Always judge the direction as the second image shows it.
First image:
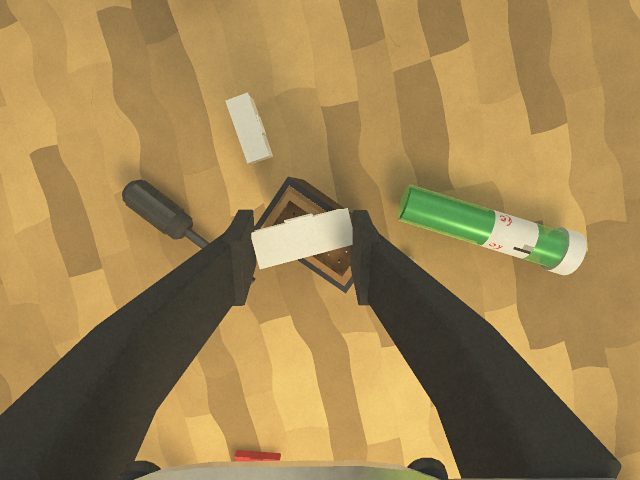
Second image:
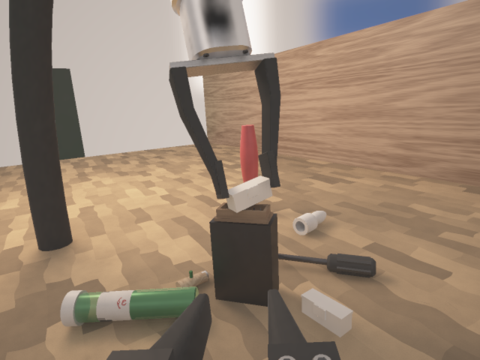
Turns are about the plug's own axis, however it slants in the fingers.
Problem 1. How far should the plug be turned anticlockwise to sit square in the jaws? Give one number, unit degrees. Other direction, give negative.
-14

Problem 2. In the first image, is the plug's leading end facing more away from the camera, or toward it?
Away
